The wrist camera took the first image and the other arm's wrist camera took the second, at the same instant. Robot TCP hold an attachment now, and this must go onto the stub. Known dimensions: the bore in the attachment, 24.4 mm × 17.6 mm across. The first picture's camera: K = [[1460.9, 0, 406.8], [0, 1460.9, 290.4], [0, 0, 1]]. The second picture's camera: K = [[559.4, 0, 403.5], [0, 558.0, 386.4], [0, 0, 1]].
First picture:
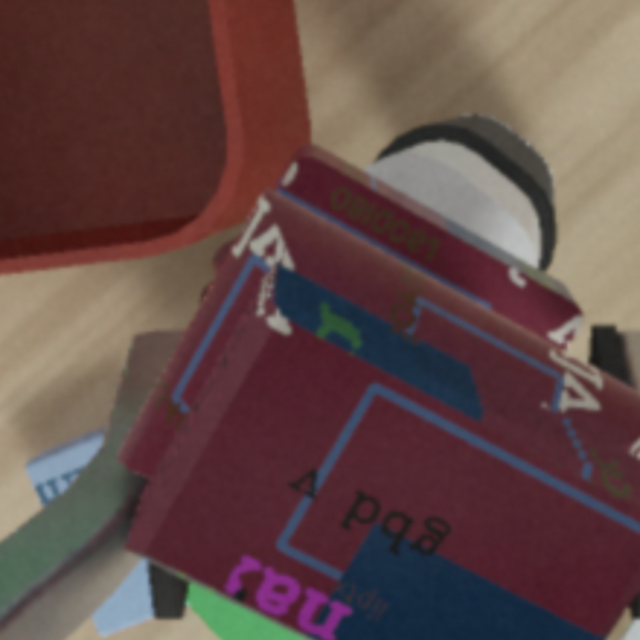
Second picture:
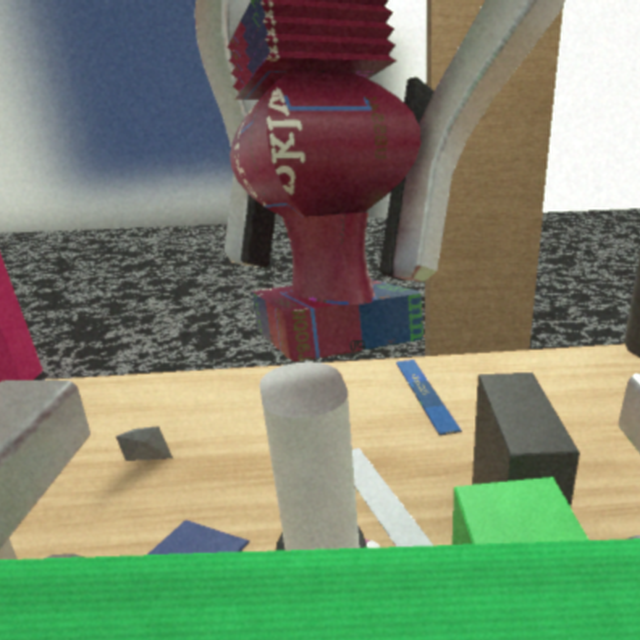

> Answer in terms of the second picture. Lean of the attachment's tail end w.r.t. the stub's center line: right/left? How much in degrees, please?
Left, 1°
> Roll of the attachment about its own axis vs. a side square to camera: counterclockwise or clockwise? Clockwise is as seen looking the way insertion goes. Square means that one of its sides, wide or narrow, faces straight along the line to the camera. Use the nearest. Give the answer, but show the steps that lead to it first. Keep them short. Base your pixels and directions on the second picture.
Across its leading end, its midline runs from [271, 344] to [392, 325]
Square to the camera, that would run from [270, 340] to [397, 328]
So it's rolled about 16° counterclockwise
Answer: Counterclockwise
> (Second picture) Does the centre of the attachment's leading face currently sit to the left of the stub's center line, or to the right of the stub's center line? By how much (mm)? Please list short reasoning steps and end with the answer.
Leading end at [334, 334], stub at [303, 387]
Gap along the axis ≈ 10.7 mm
Pushed straight on, it lands at [338, 382]
Its miss has a component of 35.8 px right
Scale that way ≈ 4.97 px/mm
Offset = 35.8 / 4.97 = 7.2 mm
Answer: Right, 7.2 mm
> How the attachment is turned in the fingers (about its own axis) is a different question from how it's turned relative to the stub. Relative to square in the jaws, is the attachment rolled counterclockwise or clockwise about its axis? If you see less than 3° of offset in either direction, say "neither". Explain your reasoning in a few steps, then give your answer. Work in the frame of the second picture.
Across its leading end, its midline runs from [271, 344] to [392, 325]
Square in the fingers, that would run from [288, 349] to [374, 321]
So it's rolled about 30° clockwise
Answer: Clockwise
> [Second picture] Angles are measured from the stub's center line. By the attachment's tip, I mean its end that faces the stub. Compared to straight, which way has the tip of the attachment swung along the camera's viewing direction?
Toward the camera
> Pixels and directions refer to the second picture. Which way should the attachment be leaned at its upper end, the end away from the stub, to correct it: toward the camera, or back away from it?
Toward the camera
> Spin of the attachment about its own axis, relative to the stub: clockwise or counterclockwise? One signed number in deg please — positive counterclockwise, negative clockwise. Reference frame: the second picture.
+9
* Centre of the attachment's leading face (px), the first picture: [380, 319]
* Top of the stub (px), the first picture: [433, 253]
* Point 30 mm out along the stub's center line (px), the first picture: [407, 290]
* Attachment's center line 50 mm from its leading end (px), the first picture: [405, 514]
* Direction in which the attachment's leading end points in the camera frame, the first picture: [-0.05, -0.25, 0.97]
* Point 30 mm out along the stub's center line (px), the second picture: [285, 238]
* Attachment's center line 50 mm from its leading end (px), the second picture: [303, 44]
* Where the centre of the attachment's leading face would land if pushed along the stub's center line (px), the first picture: [391, 304]
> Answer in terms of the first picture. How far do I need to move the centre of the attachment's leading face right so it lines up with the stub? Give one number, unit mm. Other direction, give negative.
+4.6
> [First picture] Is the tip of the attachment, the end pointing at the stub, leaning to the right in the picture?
No
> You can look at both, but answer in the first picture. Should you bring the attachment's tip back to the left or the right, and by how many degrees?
The right, 8°
